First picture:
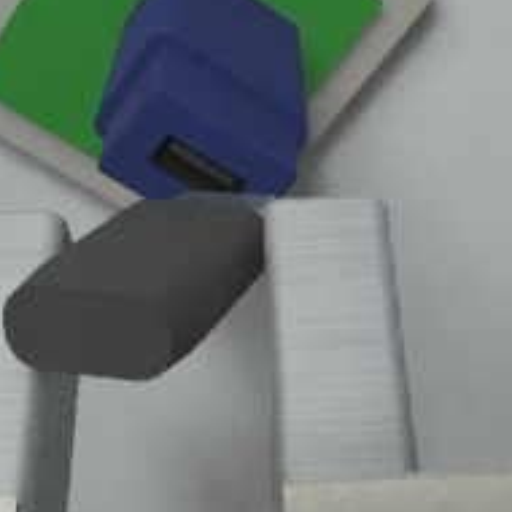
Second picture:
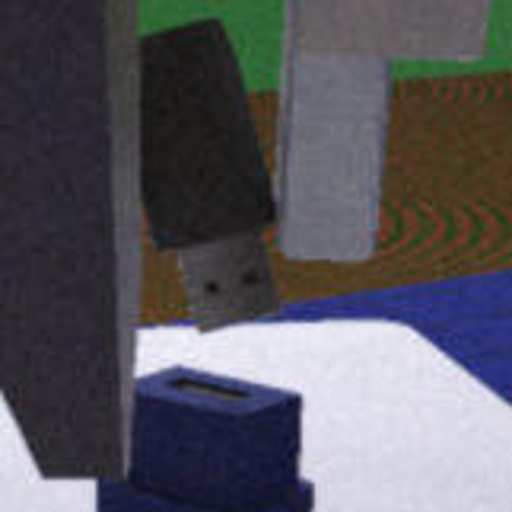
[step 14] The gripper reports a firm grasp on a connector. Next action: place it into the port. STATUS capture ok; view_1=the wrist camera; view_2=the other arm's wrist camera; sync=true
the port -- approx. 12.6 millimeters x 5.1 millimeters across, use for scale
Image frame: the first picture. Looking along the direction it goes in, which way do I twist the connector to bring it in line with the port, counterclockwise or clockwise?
Twist it 38.2° clockwise.
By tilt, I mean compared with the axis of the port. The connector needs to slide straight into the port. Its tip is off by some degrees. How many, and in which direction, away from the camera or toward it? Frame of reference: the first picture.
12.7 degrees, away from the camera.
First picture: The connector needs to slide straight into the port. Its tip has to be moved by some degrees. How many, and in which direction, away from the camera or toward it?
12.7 degrees, toward the camera.
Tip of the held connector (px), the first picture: (229, 210)
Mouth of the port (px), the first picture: (197, 172)
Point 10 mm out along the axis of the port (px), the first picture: (194, 210)
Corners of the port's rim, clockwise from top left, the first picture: (167, 133), (248, 182), (226, 209), (146, 161)
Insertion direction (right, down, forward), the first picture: [-0.02, -0.49, 0.87]
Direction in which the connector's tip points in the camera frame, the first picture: [0.27, -0.26, 0.93]
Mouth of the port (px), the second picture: (207, 389)
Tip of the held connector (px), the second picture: (241, 324)
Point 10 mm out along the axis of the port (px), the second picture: (209, 318)
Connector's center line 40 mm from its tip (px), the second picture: (165, 39)
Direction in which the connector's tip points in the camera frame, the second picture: [0.26, 0.97, -0.03]
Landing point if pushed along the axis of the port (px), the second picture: (239, 390)
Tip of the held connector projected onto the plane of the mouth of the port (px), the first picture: (231, 174)
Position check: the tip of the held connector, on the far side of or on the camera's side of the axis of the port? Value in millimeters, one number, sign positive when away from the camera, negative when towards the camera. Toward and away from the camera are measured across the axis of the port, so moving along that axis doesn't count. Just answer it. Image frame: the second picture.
0
